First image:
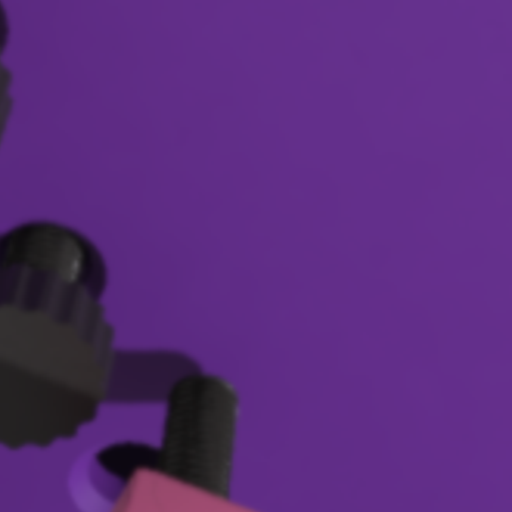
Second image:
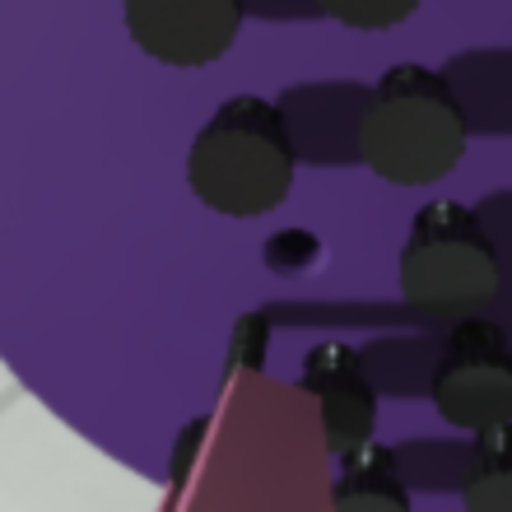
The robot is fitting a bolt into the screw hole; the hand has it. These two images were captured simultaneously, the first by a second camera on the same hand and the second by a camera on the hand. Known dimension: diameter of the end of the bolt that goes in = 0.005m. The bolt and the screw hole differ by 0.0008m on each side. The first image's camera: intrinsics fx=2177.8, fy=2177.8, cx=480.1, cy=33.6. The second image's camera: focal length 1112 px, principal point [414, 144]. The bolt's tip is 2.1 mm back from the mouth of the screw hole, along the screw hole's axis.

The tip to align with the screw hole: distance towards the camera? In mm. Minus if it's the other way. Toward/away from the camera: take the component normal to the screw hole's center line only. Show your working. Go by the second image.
The second image: tip at [252, 324], screw hole at [296, 254]
The first image: tip at [203, 398], screw hole at [130, 486]
Let g be the gap along the axis, d the offset away from the second image's camera, and s the offset to the right in the second image
s ≈ -4.1 mm
In the second image it looks 10.1 mm out along the axis: 0.62 g + 0.79 d + 0.02 s = 10.1
In the first image it looks -6.6 mm out along the axis: 0.7 g - 0.71 d + 0.02 s = -6.6
Solving: g = 2.1 mm, d = 11.2 mm
So: 11.2

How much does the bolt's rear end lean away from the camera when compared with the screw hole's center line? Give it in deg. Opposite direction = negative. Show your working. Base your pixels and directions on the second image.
If it were straight, the bolt would be seen about 42° from end-on
It's seen about 41° from end-on
Its rear end leans 42 - 41 = 1° nearer to the camera, so its tip points further from the camera
So: -1

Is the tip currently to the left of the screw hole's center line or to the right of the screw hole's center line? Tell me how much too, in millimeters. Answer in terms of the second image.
4.1 mm left

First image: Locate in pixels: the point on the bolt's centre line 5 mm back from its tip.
[197, 449]

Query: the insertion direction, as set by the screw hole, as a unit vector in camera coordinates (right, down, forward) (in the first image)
[0.00, -0.53, 0.85]

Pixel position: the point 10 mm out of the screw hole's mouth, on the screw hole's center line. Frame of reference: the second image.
[288, 304]

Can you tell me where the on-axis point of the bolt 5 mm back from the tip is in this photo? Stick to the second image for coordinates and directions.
[247, 349]

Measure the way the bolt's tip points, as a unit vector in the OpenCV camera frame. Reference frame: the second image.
[0.02, -0.51, 0.86]

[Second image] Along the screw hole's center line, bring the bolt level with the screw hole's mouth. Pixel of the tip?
[254, 314]

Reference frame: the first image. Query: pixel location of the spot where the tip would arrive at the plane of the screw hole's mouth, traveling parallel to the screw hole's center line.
[207, 377]
